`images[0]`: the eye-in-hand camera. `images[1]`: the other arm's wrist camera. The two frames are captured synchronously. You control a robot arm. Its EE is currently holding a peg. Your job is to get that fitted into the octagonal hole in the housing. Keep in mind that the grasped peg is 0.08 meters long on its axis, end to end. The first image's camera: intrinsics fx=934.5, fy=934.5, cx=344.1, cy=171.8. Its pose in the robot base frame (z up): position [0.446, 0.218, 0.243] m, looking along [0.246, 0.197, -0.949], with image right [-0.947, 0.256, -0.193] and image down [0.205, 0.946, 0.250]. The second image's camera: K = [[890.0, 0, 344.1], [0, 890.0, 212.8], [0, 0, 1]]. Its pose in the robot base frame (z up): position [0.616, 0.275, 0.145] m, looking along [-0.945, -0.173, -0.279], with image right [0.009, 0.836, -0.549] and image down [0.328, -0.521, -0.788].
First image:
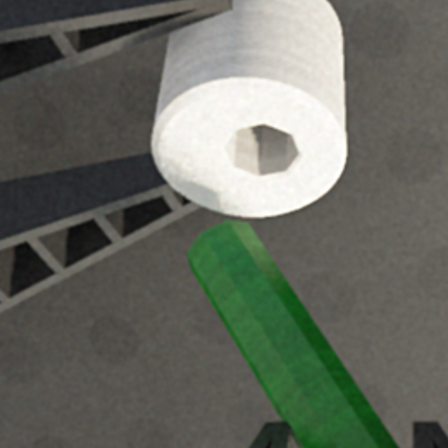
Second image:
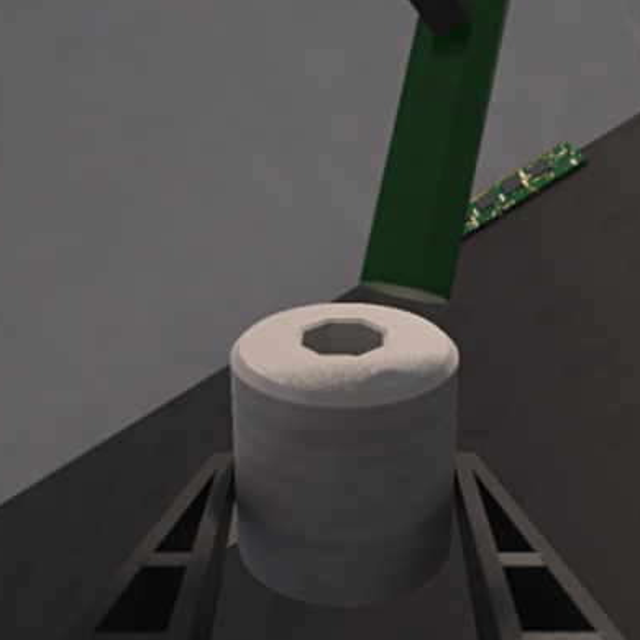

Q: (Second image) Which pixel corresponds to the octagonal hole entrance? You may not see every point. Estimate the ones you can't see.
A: (342, 335)
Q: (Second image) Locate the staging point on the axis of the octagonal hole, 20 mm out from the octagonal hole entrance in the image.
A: (342, 206)
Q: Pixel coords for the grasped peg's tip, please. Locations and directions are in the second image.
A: (404, 292)
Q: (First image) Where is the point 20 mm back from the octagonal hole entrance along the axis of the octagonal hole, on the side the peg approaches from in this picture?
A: (256, 243)
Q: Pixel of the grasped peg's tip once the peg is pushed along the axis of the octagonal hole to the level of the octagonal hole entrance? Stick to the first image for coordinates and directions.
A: (223, 198)
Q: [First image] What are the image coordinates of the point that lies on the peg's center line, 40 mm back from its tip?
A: (340, 436)
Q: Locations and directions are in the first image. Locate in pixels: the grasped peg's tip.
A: (219, 245)
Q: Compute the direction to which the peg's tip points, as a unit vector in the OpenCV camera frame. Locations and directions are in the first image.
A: [-0.52, -0.66, 0.54]
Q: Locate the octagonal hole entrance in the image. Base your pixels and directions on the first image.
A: (261, 153)
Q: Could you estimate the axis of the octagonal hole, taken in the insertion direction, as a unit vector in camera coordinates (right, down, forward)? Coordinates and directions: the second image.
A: [0.00, 0.96, 0.28]
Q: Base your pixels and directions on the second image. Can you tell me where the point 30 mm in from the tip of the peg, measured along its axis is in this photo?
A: (448, 83)
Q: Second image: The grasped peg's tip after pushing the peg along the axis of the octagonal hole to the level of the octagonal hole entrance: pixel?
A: (402, 368)
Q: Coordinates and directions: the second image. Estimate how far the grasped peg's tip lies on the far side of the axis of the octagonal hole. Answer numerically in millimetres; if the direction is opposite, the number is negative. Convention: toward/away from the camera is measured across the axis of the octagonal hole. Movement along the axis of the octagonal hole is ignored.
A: -10
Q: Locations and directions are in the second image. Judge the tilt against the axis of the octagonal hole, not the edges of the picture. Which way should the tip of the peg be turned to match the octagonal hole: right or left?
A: Right
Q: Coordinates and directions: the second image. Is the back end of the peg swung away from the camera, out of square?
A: Yes
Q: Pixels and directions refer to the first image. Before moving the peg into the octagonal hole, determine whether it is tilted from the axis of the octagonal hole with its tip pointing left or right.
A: Left
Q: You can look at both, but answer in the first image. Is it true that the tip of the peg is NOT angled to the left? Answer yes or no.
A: no
